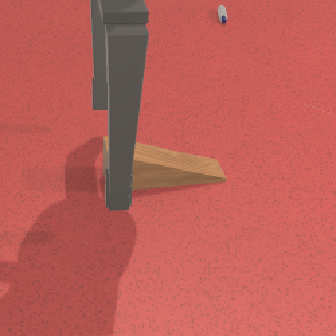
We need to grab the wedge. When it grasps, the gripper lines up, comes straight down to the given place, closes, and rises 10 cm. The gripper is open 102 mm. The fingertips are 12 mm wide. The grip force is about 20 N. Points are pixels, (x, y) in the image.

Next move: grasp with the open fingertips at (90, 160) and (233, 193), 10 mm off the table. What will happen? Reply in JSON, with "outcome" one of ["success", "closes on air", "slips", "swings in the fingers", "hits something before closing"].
{"outcome": "success"}
